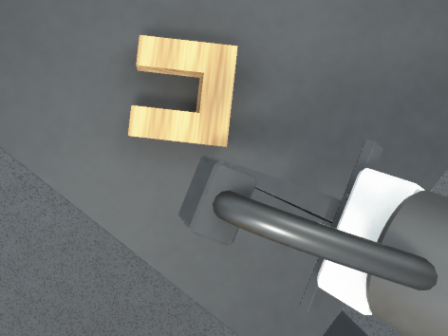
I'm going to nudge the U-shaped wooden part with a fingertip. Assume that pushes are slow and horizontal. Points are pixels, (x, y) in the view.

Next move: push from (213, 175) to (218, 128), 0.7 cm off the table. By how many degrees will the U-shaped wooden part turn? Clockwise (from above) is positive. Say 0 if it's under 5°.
-13
